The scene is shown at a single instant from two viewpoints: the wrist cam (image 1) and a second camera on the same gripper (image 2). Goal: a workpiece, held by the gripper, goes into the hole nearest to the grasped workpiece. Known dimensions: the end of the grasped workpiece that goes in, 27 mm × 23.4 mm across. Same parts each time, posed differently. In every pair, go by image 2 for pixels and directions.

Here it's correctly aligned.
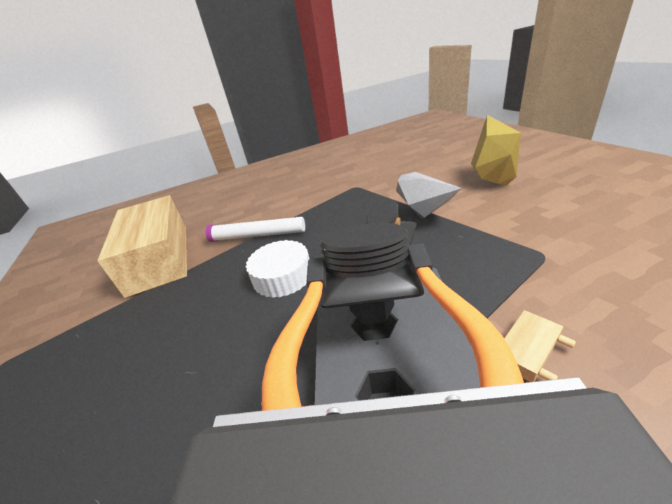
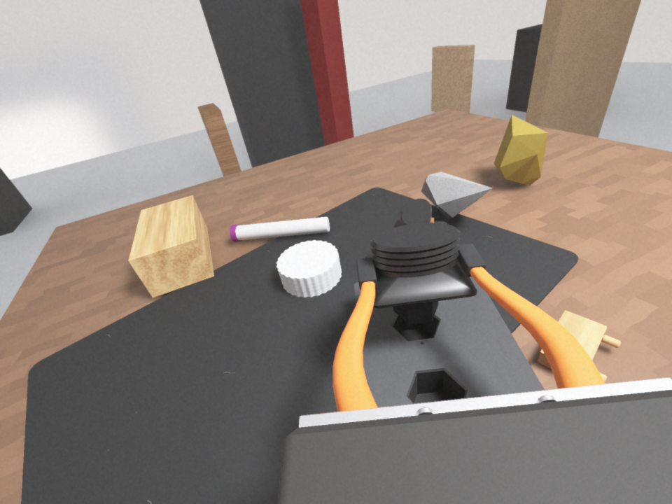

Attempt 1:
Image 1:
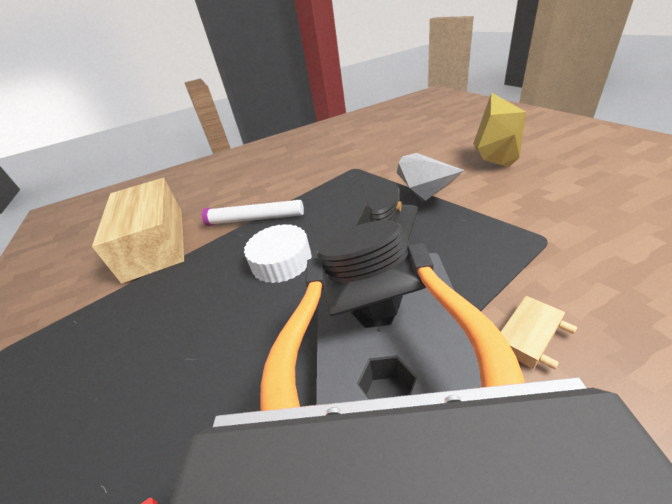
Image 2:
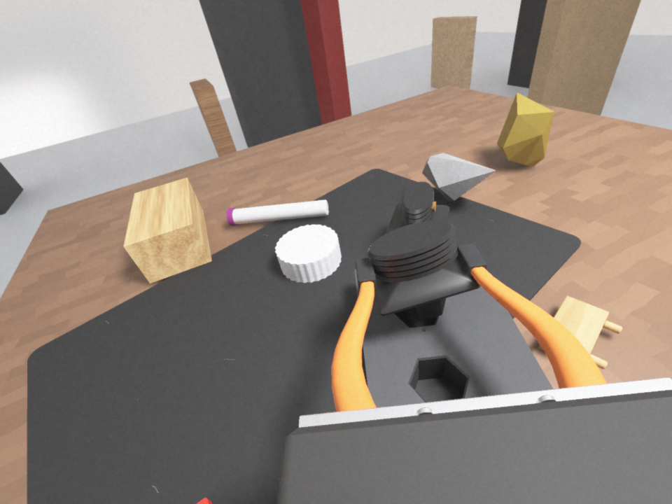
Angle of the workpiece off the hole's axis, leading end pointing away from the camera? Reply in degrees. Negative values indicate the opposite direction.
+3

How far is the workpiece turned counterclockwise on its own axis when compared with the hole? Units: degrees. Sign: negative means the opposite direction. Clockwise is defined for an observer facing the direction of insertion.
+4

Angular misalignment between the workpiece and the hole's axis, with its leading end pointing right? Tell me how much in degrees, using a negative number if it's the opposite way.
+9

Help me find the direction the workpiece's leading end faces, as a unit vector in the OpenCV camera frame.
[0.32, 0.72, 0.62]

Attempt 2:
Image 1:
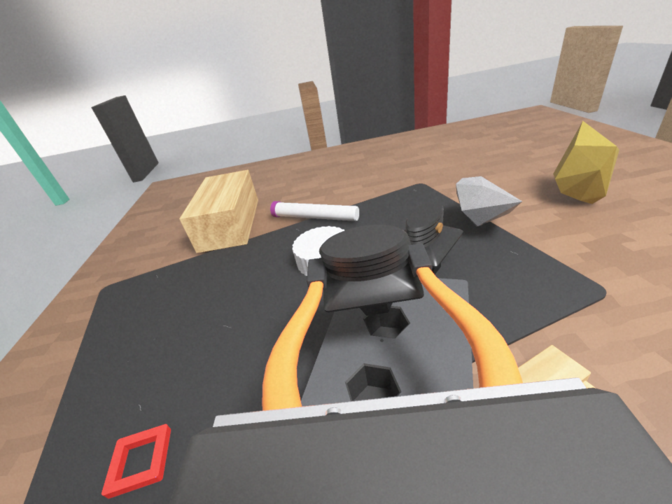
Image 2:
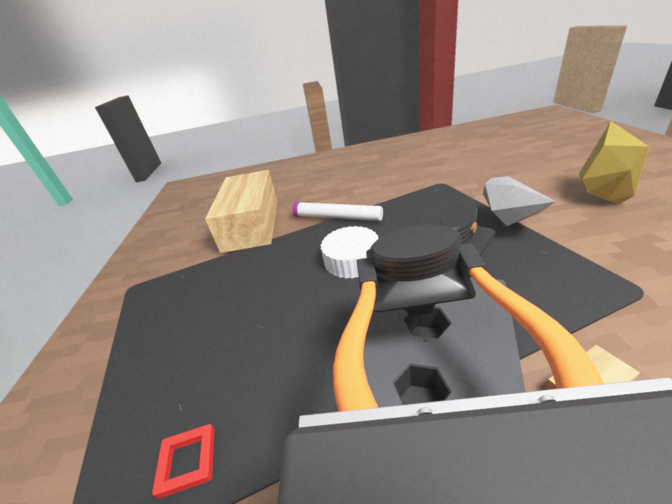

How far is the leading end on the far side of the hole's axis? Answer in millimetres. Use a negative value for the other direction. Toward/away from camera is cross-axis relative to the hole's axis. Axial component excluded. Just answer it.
+1.7

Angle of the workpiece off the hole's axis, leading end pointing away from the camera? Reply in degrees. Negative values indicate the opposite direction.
+13

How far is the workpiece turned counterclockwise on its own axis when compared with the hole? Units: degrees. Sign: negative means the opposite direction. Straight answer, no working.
+16

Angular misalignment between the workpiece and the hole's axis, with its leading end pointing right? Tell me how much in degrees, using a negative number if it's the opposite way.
+1

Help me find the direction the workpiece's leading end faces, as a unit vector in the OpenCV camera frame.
[0.21, 0.64, 0.74]

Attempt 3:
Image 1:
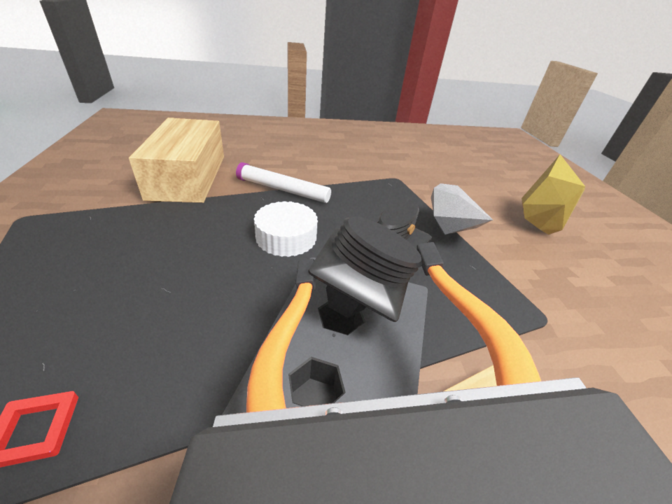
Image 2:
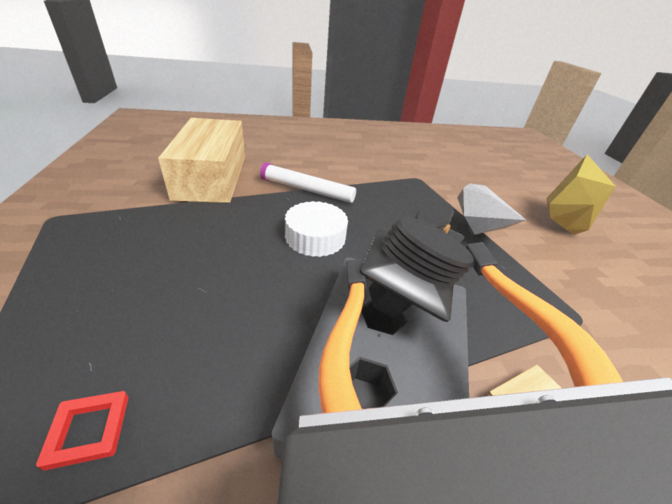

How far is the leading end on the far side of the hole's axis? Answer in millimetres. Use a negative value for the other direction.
+5.0

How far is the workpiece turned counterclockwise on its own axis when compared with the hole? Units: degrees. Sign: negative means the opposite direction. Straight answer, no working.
-3

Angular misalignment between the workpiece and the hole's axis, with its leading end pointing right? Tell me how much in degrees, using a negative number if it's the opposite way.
-17

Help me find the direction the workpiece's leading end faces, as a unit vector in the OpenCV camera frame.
[-0.36, 0.66, 0.66]

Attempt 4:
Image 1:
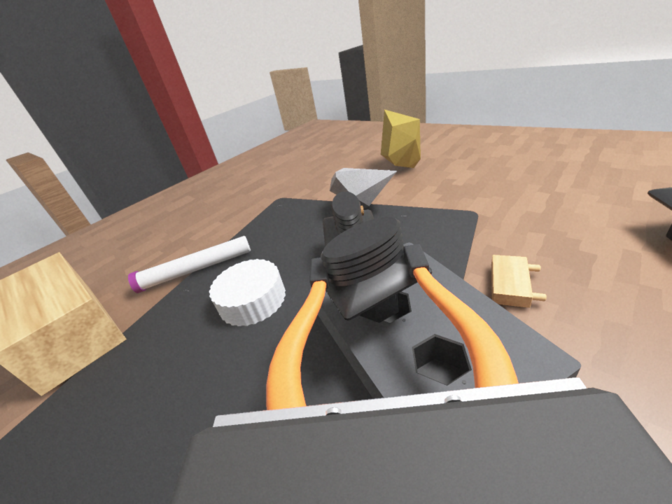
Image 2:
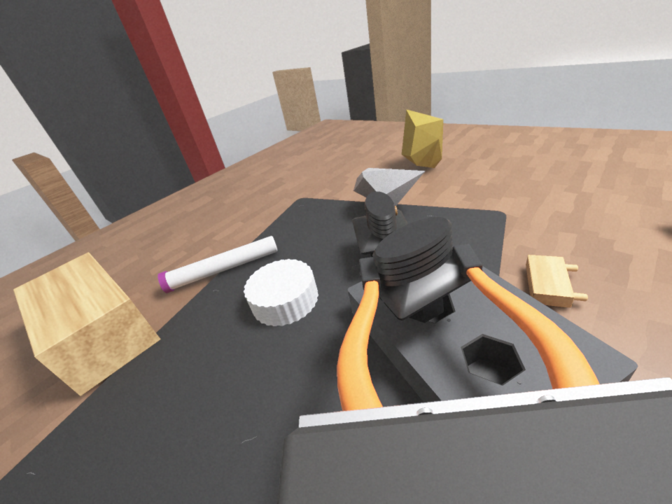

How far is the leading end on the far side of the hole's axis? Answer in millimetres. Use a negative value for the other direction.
-5.6

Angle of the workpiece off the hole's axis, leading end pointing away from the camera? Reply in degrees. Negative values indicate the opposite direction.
+4

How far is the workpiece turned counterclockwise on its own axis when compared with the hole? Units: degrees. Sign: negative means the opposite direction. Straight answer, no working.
-2

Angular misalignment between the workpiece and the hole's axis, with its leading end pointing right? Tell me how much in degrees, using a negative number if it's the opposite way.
+4

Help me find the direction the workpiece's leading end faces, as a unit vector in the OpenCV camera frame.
[0.26, 0.75, 0.61]
